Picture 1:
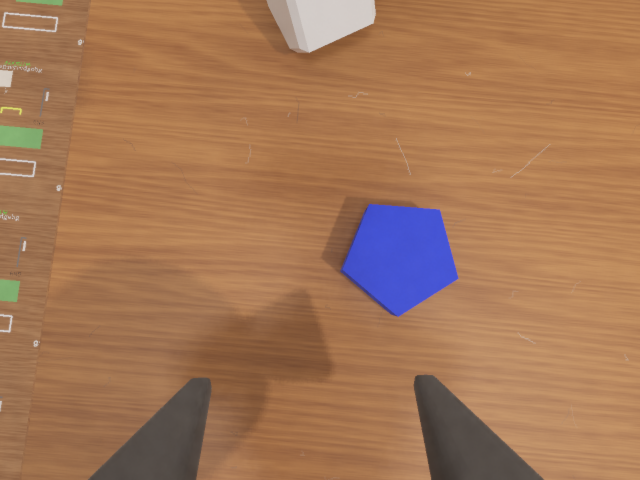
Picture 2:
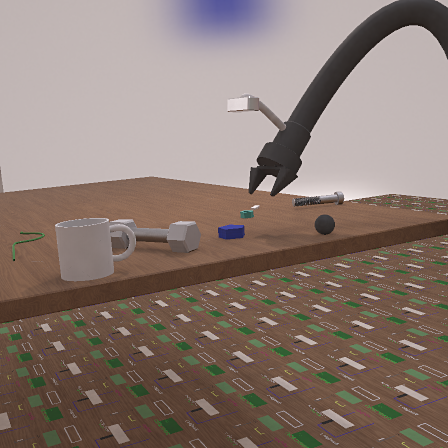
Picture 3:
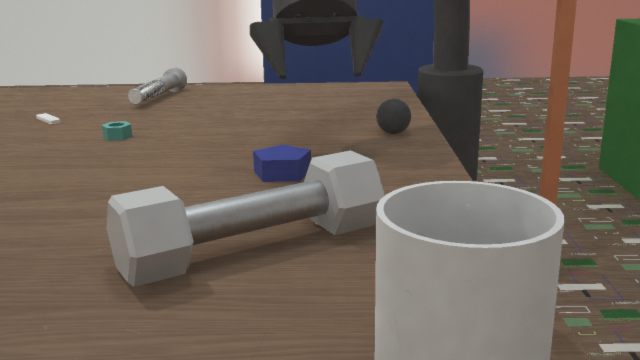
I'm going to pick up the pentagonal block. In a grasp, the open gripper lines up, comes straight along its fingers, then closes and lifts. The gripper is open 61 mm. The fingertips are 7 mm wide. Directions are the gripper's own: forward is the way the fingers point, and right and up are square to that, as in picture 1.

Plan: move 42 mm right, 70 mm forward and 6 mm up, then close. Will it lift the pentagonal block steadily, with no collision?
No.

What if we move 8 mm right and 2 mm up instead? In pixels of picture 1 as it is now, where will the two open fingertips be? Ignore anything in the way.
(236, 380) and (440, 377)

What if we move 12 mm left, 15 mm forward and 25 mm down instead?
(192, 397) and (364, 395)

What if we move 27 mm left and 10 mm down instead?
(127, 405) and (324, 402)

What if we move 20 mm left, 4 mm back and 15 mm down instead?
(149, 428) and (347, 425)

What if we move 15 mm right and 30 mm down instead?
(267, 441) and (448, 438)

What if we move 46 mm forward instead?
(231, 284) and (392, 283)

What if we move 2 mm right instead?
(217, 383) and (420, 381)
